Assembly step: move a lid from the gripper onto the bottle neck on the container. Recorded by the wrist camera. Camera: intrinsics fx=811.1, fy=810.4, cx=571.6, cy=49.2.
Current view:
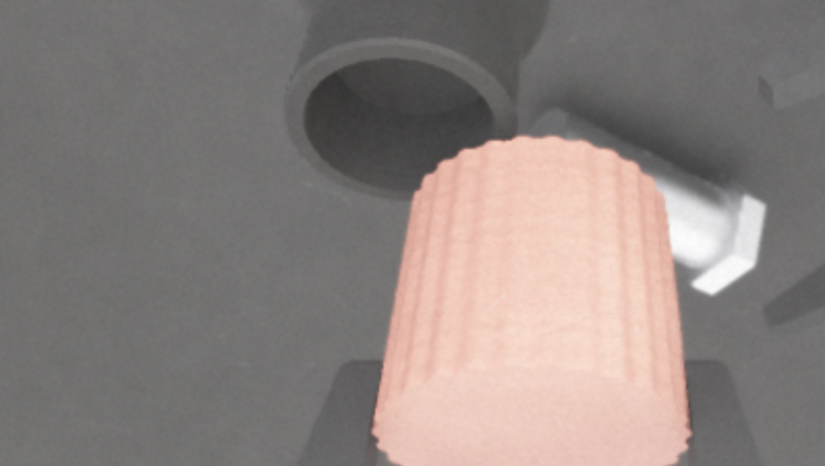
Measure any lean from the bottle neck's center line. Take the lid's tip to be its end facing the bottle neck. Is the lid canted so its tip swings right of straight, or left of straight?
Right

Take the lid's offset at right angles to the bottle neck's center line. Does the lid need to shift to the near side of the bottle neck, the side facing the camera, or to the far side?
near

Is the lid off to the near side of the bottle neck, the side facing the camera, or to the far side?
far

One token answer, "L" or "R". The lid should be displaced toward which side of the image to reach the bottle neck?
L

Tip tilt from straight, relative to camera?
1.9° toward the camera.

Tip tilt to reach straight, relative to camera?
1.9° away from the camera.

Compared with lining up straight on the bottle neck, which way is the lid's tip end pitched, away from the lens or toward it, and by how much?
Toward the lens, 1.9°
